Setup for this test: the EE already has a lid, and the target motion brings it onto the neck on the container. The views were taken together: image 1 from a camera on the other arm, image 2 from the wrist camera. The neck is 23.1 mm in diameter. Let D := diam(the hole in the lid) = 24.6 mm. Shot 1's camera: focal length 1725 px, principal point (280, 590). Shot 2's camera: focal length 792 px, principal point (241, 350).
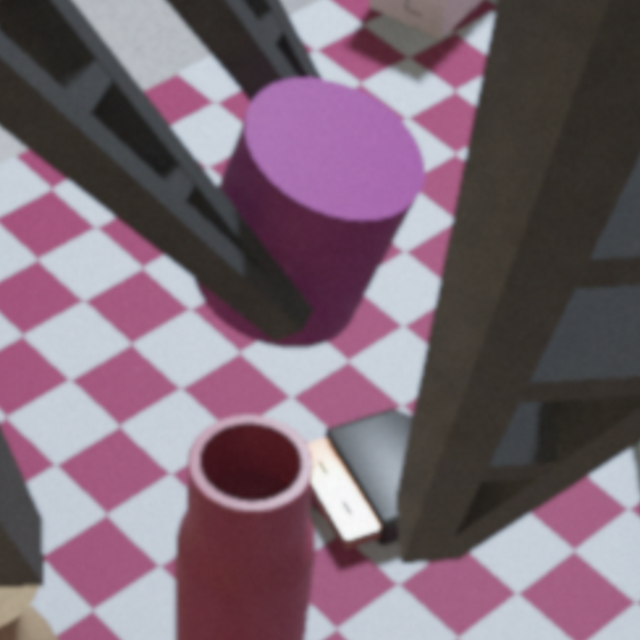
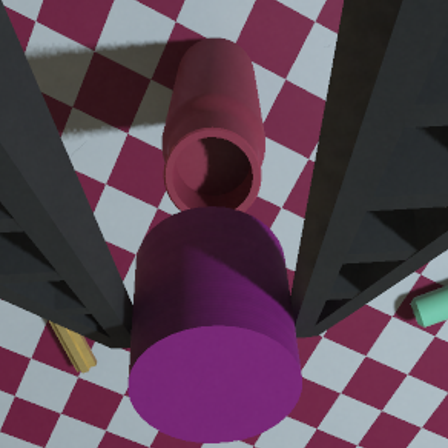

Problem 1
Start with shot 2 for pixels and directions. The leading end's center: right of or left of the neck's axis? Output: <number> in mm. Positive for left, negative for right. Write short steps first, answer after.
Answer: Leading end at (210, 267), neck at (212, 177)
Gap along the axis ≈ 46.1 mm
Pushed straight on, it lands at (213, 185)
Its miss has a component of 1.0 px right
Scale that way ≈ 4.26 px/mm
Offset = 1.0 / 4.26 = 0.2 mm
=> -0.2
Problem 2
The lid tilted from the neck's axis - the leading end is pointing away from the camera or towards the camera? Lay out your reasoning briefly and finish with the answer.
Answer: If it were straight, the lid would be seen about 25° from end-on
It's seen about 39° from end-on
Its tail end leans 39 - 25 = 14° away from the camera, so its leading end points towards the camera
=> towards
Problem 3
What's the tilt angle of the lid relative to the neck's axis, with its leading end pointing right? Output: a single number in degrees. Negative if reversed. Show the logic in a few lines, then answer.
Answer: Leading end at (210, 267)
30 mm back along its center line: (215, 388)
If it were straight, that would be at (208, 350)
The difference has a component of 9.0 px right
At about 6.41 px/mm, that's 9.0 / 6.41 = 1.4 mm
Its tail end leans asin(1.4 / 30) = 3° that way, so its leading end points left
=> -3
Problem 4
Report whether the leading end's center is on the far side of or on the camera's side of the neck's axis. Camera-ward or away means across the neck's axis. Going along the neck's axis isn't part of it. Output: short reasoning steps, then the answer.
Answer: Shot 2: leading end at (210, 267), neck at (212, 177)
Shot 1: leading end at (274, 281), neck at (250, 461)
Let g be the gap along the axis, d the offset away from shot 2's camera, and s the offset to the right in shot 2
s ≈ 0.2 mm
In shot 2 it looks 16.4 mm out along the axis: 0.31 g + 0.95 d = 16.4
In shot 1 it looks 29.0 mm out along the axis: 0.64 g - 0.29 d + 0.71 s = 29.0
Solving: g = 46.1 mm, d = 2.2 mm
=> far side
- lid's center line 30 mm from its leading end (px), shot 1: (335, 148)
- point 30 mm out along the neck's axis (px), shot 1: (258, 347)
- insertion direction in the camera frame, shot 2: [-0.02, -0.51, 0.86]
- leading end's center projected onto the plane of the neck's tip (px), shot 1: (261, 464)
